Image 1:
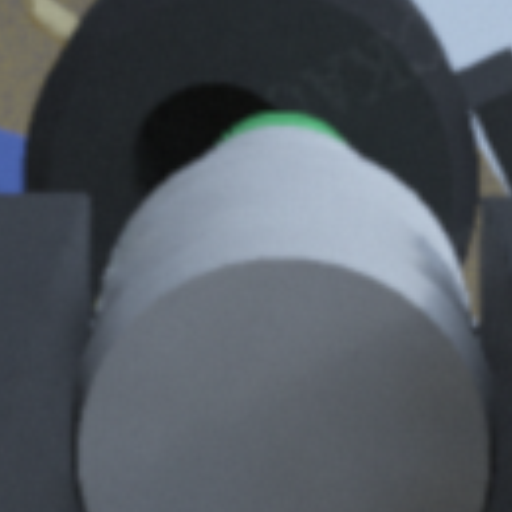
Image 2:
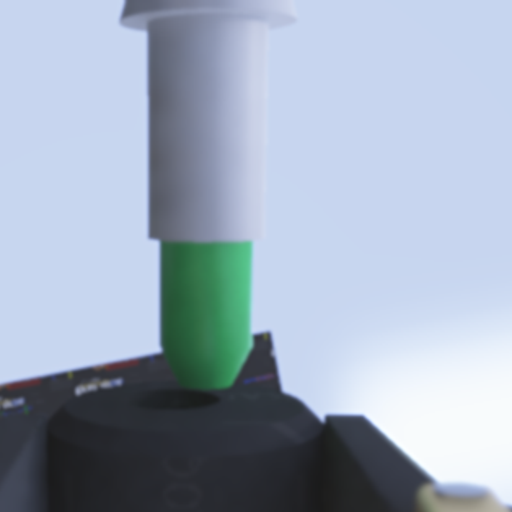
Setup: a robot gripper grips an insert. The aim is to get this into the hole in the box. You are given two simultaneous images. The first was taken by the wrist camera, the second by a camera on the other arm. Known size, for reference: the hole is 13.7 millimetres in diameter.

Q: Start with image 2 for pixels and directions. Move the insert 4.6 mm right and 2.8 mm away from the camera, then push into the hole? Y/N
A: No. That move goes the wrong way. Move the insert 4.6 mm left and 2.8 mm away from the camera. Then push it straight in.
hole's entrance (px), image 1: [214, 166]
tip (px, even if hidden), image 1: [282, 179]
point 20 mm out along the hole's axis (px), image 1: [207, 218]
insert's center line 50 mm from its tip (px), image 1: [282, 336]
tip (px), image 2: [205, 383]
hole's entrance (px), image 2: [170, 399]
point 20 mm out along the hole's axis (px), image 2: [170, 253]
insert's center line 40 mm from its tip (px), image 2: [207, 75]
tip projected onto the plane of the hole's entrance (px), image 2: [205, 403]
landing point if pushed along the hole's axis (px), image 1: [282, 173]
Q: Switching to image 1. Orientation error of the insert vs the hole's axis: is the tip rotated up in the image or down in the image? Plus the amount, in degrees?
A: down, 0.3°
